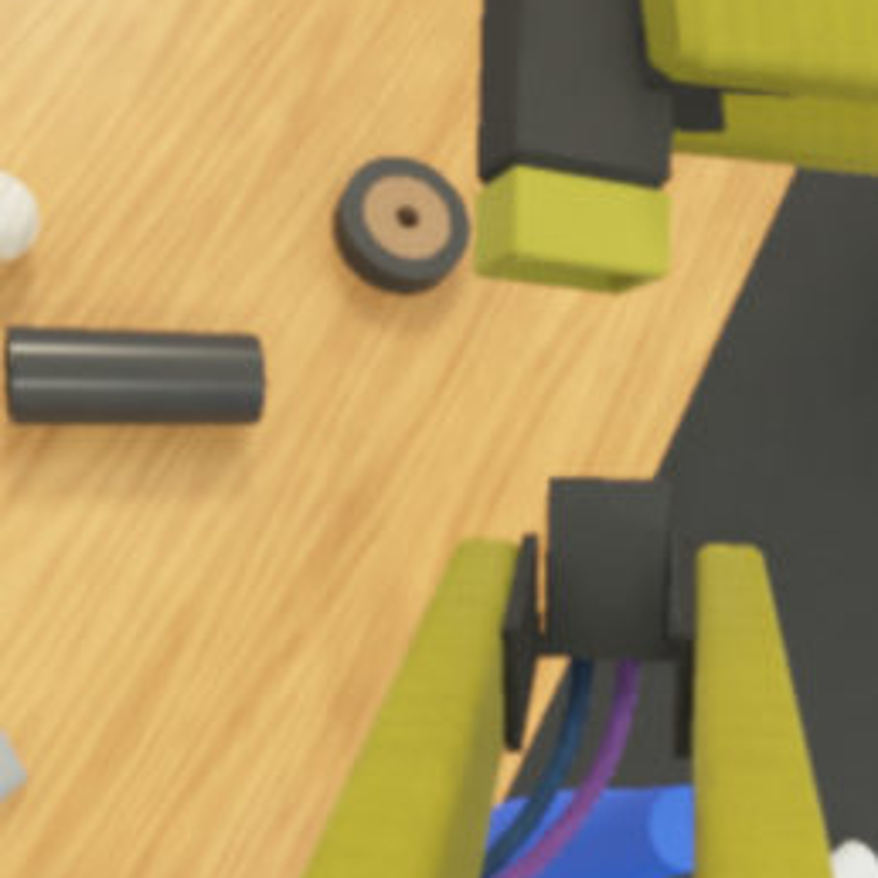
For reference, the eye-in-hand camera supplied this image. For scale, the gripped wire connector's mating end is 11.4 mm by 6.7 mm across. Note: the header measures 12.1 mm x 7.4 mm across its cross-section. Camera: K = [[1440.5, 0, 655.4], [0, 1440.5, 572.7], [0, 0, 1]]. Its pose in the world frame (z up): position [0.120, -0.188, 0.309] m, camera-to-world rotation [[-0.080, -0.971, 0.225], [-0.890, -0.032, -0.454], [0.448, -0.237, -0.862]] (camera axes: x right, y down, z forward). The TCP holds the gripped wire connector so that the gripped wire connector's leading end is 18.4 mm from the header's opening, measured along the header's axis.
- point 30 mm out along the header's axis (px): (560, 604)

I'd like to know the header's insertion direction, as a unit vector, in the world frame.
[0.97, 0.00, 0.24]
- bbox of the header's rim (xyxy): [493, 260, 647, 292]

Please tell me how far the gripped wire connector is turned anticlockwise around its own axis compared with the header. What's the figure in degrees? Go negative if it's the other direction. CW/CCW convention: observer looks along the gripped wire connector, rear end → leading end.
28
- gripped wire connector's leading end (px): (611, 480)

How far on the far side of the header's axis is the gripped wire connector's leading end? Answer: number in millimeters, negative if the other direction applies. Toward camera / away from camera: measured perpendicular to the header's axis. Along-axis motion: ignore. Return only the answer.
1.8

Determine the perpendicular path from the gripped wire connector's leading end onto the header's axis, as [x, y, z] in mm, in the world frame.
[0.0, 4.7, -0.1]
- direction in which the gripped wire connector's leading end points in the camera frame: [0.03, -1.00, 0.02]
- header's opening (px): (570, 277)
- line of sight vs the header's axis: 78°

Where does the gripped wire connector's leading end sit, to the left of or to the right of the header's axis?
right

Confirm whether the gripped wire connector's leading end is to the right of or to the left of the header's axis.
right
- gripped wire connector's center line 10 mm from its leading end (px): (608, 587)

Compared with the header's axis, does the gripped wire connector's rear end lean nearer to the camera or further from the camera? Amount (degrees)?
0°
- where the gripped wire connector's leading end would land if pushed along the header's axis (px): (616, 283)
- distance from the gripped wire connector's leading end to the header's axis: 4.7 mm
